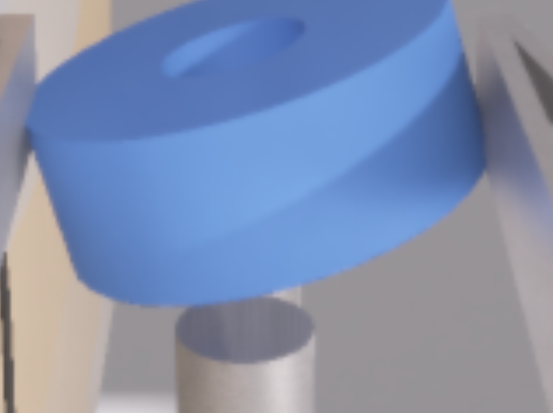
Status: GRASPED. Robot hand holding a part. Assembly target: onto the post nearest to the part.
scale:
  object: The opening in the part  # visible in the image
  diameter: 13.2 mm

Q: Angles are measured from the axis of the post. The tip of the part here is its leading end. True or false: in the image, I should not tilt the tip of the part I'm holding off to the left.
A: False

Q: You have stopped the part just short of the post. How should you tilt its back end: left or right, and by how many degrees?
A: Right, 16°

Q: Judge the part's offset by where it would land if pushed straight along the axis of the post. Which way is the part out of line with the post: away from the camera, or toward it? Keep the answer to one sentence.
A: It is out of line away from the camera.

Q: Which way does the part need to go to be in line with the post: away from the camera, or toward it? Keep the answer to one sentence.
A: It needs to go toward the camera.

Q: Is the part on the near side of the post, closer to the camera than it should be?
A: No

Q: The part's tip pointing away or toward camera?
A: toward

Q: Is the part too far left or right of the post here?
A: right

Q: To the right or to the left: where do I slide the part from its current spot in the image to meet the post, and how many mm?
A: To the left, 3.1 mm
